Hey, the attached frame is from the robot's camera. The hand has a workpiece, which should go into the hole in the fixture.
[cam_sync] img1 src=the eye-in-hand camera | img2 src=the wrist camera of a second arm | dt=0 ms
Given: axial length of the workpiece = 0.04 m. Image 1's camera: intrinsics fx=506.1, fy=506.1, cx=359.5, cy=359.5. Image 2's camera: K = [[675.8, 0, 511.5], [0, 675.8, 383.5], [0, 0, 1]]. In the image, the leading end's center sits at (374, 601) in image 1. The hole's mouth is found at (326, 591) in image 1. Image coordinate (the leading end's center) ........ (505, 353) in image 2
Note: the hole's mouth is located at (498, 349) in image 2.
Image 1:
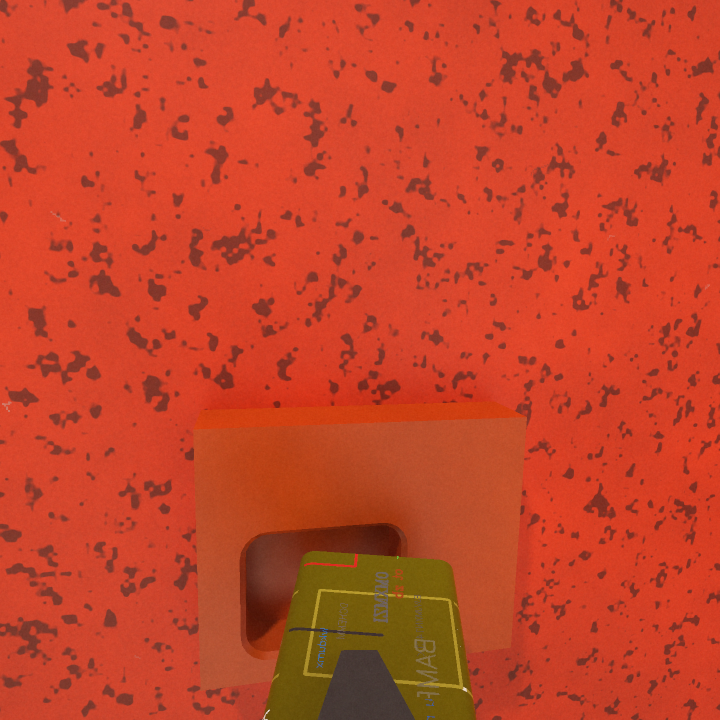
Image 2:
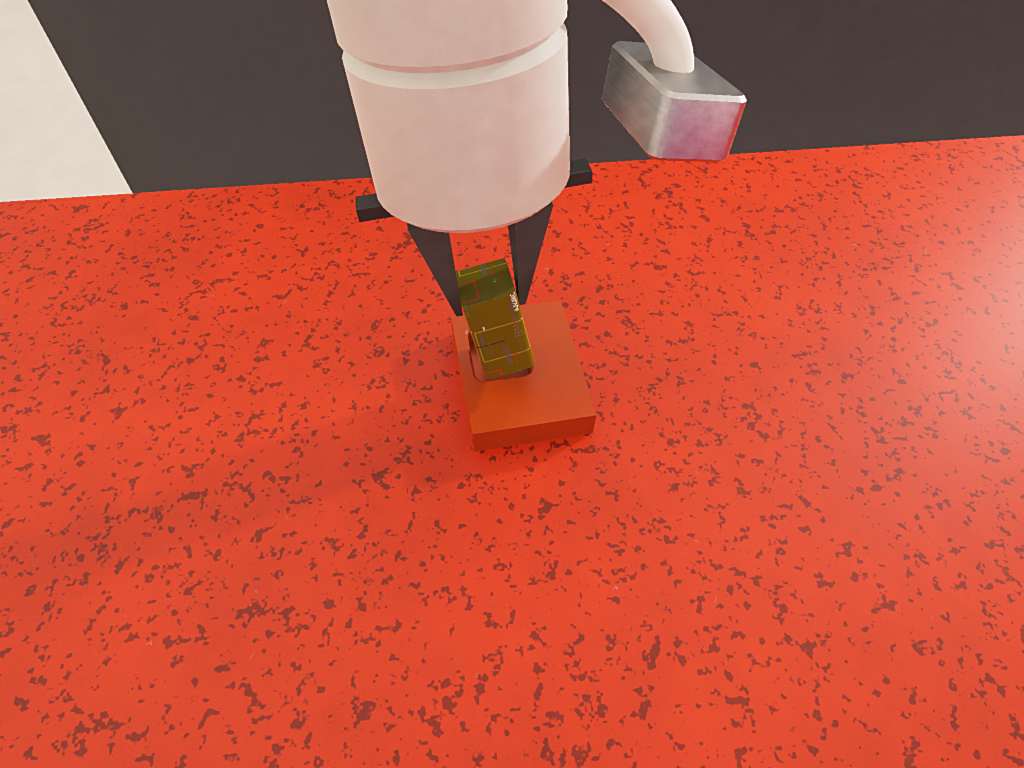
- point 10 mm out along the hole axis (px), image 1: (333, 621)
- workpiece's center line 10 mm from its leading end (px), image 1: (372, 644)
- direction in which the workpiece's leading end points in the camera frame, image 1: [0.06, -0.33, 0.94]
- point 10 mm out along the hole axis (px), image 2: (498, 336)
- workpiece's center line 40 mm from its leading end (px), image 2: (484, 282)
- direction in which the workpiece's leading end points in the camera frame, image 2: [0.22, 0.73, 0.65]
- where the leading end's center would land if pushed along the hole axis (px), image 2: (505, 363)
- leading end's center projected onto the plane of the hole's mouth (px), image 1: (366, 579)
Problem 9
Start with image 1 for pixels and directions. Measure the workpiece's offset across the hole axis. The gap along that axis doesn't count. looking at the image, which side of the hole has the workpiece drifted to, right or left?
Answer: right
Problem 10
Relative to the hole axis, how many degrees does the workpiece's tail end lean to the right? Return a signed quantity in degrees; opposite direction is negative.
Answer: -18
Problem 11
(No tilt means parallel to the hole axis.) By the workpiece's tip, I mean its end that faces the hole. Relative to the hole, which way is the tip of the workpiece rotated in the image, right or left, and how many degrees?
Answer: Right, 18 degrees
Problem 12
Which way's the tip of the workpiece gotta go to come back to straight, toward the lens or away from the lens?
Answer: Away
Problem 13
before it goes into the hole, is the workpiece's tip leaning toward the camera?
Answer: yes
